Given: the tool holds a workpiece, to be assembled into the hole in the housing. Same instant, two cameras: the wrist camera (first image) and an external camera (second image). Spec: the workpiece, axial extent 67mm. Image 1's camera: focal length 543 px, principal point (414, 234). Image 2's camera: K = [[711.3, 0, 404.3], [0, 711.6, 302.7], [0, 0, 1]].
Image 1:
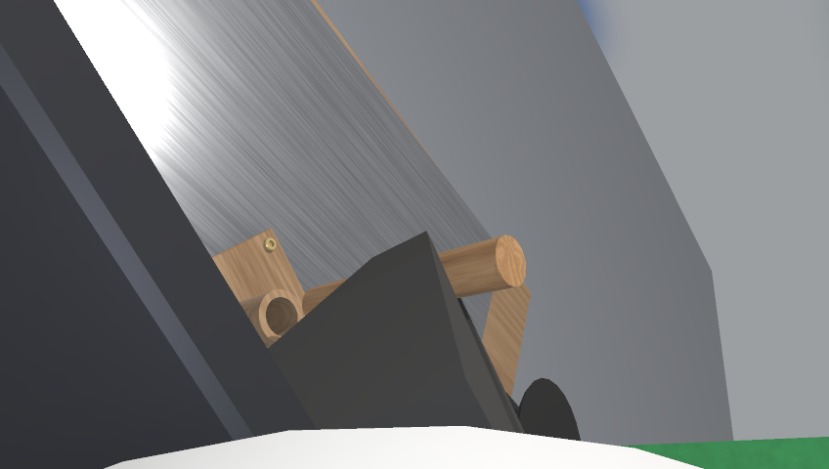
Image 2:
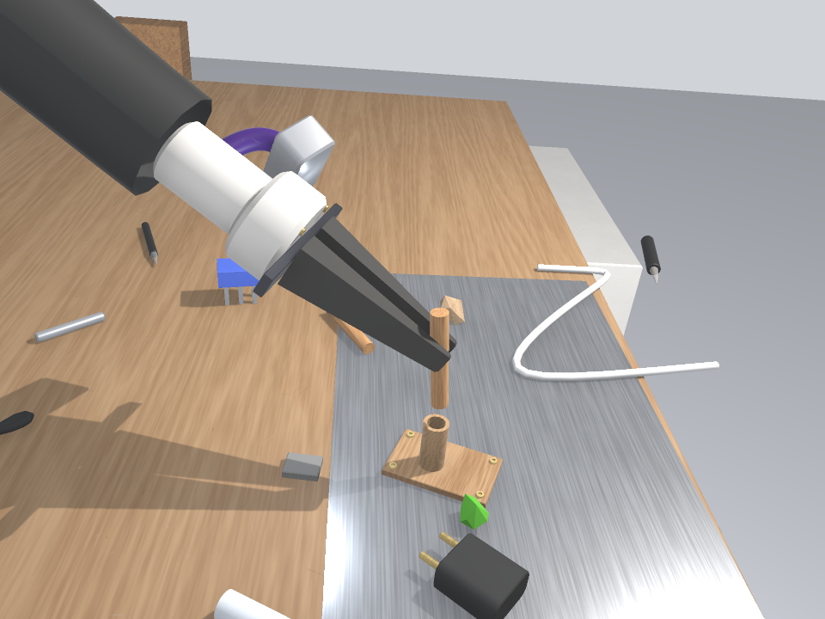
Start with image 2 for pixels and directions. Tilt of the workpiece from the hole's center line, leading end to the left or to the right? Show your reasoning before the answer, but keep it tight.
Leading end at (439, 403)
50 mm back along its center line: (439, 336)
If it were straight, that would be at (447, 338)
The difference has a component of 8.4 px to the left
At about 1.69 px/mm, that's 8.4 / 1.69 = 5.0 mm
Its rear end leans asin(5.0 / 50) = 6° that way, so its leading end points to the right
Answer: right

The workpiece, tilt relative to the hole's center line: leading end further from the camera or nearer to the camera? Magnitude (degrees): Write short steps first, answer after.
Leading end at (439, 403)
50 mm back along its center line: (439, 336)
If it were straight, that would be at (447, 338)
The difference has a component of 0.9 px further from the camera
At about 0.95 px/mm, that's 0.9 / 0.95 = 0.9 mm
Its rear end leans asin(0.9 / 50) = 1° that way, so its leading end points nearer to the camera
Answer: nearer, 1°
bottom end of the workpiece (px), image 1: (317, 305)
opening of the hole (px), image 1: (282, 316)
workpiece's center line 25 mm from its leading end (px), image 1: (376, 292)
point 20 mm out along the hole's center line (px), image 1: (326, 303)
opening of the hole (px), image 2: (436, 422)
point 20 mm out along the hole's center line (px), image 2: (439, 398)
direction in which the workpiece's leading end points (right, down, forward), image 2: [0.02, 0.87, 0.50]
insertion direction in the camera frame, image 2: [-0.07, 0.85, 0.52]
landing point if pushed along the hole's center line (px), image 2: (437, 423)
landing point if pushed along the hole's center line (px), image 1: (283, 315)

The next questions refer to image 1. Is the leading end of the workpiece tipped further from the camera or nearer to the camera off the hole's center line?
further

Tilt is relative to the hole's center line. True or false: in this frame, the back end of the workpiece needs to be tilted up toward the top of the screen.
True

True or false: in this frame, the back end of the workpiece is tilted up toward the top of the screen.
False
